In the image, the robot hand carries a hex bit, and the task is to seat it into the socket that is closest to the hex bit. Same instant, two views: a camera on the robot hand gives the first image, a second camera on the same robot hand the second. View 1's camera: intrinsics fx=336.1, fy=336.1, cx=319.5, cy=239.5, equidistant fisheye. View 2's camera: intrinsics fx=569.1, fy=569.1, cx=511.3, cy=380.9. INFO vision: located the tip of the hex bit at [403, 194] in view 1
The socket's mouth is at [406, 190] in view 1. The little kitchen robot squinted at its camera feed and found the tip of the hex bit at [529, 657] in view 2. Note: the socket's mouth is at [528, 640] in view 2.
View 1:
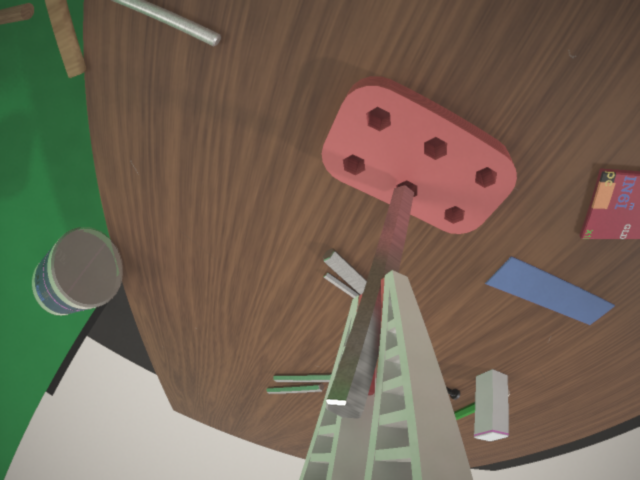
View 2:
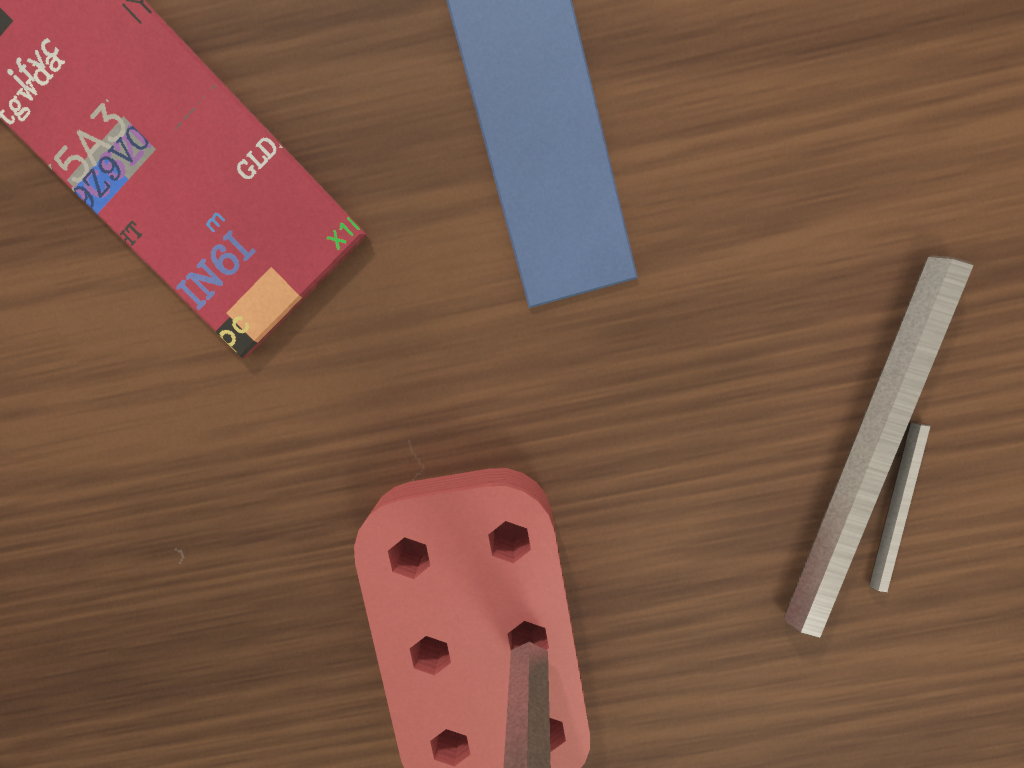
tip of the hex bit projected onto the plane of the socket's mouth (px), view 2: [529, 646]
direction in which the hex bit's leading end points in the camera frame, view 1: [0.32, -0.61, 0.73]
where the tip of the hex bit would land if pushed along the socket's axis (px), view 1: [403, 188]
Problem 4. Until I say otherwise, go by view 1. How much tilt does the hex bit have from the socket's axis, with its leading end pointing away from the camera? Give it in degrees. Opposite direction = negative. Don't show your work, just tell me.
5
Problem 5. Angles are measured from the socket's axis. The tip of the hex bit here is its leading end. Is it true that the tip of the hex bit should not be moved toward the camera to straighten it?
No
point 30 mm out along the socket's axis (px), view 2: [530, 761]
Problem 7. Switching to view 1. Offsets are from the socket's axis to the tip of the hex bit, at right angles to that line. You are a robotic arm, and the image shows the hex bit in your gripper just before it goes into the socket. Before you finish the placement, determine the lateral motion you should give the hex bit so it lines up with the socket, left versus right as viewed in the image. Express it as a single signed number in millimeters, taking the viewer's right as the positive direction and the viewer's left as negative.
+1.1 mm
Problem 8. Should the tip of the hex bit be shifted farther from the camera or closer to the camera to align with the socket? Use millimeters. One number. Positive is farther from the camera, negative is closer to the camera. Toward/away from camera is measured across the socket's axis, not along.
0.6
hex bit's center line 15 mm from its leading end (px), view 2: [528, 721]
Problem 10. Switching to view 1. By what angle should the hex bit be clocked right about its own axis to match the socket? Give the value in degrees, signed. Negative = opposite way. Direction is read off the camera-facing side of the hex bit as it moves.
-10
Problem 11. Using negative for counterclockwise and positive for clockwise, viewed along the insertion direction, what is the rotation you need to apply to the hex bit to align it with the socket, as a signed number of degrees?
-10°
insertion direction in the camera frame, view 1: [0.24, -0.69, 0.69]
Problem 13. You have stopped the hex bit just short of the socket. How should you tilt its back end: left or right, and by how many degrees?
Right, 4°
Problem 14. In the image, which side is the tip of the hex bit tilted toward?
Right
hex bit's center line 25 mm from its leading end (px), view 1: [393, 236]
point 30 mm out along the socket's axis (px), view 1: [402, 247]
